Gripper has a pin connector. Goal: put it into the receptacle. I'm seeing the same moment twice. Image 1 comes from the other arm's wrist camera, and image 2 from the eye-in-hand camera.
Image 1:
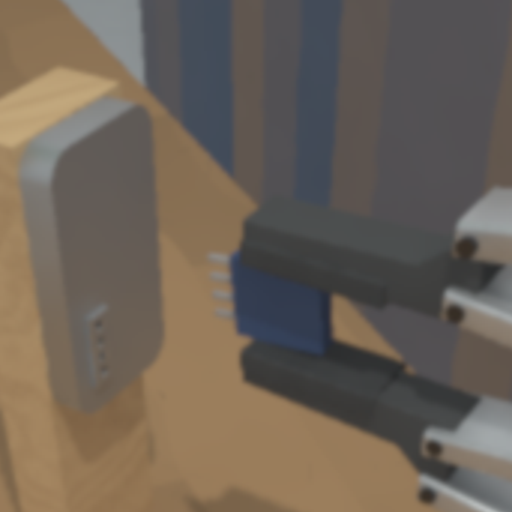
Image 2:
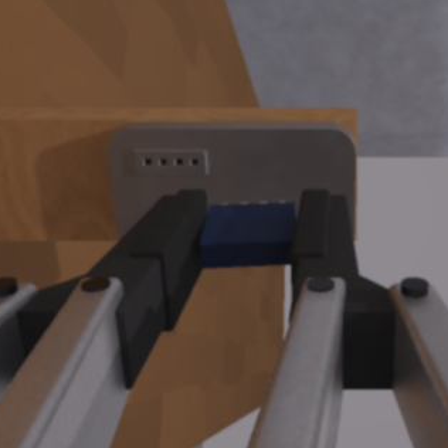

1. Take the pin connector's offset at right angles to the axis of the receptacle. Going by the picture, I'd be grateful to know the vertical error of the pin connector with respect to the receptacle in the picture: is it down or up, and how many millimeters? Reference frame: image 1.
Up, 25.5 mm

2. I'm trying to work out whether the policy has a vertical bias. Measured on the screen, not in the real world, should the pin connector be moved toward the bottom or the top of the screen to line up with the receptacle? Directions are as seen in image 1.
Bottom

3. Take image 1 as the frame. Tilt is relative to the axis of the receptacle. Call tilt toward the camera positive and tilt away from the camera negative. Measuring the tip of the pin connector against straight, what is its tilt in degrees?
-3.4°

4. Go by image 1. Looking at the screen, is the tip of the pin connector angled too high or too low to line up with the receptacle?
Too low

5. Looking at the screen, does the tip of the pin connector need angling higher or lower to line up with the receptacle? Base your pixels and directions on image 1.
Higher

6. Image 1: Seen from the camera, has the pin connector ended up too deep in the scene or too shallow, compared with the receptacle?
Too shallow
